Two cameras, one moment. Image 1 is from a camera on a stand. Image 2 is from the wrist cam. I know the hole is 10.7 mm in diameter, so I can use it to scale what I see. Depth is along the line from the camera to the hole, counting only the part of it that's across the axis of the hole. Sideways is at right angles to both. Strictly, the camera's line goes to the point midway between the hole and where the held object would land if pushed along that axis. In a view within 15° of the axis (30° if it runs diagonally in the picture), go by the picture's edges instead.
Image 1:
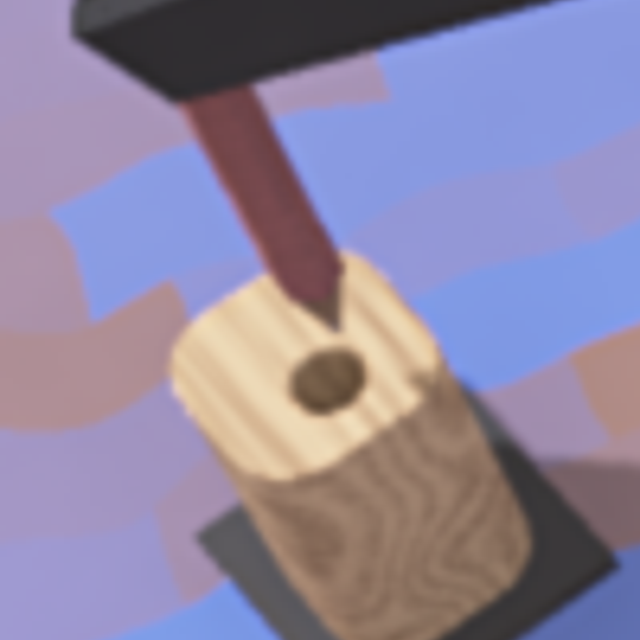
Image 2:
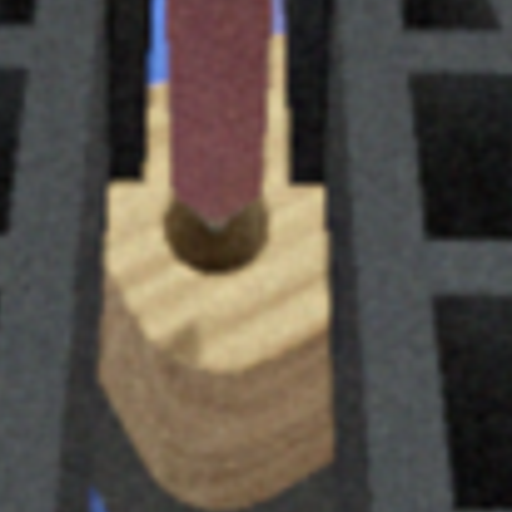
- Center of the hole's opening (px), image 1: (328, 380)
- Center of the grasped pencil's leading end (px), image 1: (338, 331)
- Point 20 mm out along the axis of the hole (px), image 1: (285, 299)
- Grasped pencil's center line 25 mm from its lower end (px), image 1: (283, 226)
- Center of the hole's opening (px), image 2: (216, 223)
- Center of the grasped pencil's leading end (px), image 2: (216, 224)
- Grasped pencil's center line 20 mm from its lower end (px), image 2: (217, 141)
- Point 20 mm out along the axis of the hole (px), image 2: (216, 144)
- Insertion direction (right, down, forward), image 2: [0.00, 0.56, 0.83]
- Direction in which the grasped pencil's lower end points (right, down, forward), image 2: [0.00, 0.56, 0.83]
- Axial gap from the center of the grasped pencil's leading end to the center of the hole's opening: 11 mm
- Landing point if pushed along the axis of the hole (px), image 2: (216, 264)
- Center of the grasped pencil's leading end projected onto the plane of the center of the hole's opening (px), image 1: (360, 373)
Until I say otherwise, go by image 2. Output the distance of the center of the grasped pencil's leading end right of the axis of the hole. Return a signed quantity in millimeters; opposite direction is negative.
0
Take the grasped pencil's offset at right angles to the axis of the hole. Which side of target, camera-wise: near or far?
Near.
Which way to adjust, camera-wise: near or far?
Far.
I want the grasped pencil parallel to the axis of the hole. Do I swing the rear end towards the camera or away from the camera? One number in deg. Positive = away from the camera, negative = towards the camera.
0
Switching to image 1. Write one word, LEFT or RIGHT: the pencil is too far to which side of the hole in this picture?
RIGHT
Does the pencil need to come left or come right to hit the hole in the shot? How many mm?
Left, 4 mm
